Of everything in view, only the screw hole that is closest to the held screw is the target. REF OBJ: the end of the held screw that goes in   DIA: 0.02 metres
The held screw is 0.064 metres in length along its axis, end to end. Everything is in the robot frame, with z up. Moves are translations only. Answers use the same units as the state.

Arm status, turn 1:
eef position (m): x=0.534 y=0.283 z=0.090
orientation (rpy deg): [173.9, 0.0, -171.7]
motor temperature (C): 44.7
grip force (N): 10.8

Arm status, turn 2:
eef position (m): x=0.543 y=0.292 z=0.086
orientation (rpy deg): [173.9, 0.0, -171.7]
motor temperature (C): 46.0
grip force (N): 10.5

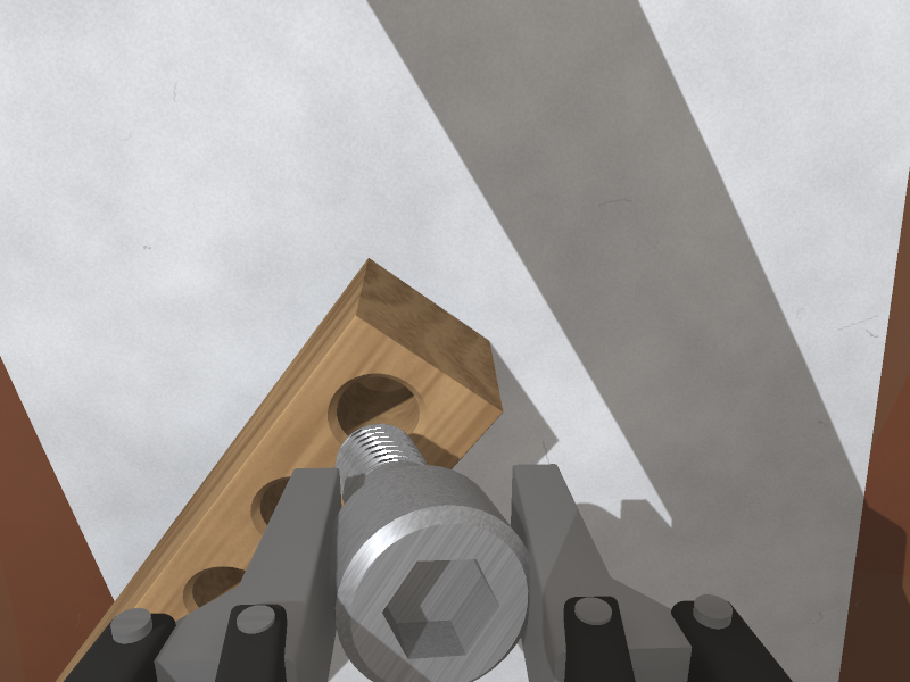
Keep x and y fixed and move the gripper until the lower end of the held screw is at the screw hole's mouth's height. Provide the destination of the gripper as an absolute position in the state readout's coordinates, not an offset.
x=0.543 y=0.292 z=0.074
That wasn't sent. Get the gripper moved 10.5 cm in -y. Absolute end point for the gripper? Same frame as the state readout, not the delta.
x=0.543 y=0.187 z=0.086
